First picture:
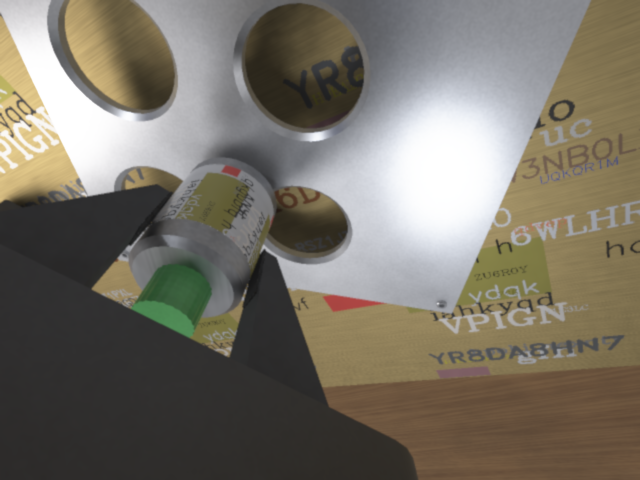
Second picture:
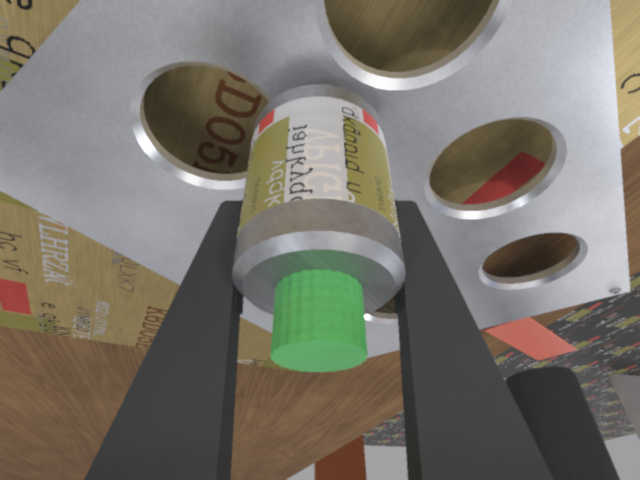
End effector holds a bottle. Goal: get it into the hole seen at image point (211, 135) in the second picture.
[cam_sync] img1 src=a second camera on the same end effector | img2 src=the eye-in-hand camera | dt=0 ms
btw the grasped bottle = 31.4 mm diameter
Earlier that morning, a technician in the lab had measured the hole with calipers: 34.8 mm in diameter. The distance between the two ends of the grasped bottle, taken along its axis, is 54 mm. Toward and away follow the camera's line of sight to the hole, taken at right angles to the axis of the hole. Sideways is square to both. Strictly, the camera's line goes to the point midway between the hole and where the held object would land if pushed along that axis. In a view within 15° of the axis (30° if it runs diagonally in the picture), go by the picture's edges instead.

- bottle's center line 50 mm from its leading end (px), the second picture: [319, 331]
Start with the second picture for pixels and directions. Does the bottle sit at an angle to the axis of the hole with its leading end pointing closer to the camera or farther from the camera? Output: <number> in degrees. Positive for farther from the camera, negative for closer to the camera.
-3
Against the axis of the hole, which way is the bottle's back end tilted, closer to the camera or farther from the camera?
farther
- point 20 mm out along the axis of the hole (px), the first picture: [288, 267]
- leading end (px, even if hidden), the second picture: [318, 137]
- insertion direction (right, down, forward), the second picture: [-0.02, -0.78, 0.62]
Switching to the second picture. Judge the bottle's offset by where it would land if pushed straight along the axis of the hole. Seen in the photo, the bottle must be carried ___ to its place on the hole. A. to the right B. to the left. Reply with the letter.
B
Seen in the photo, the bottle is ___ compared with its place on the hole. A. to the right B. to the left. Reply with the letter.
A
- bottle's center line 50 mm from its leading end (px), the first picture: [170, 307]
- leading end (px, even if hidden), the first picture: [233, 194]
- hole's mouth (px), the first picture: [301, 228]
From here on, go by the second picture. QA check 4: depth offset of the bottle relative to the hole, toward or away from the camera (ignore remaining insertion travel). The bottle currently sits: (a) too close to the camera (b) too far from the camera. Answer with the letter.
a
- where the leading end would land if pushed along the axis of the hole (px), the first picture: [237, 189]
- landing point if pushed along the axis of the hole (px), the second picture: [318, 129]
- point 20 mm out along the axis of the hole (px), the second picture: [196, 191]
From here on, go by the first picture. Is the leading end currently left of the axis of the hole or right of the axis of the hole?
left
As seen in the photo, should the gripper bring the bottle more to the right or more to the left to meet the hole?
It should bring it more to the right.
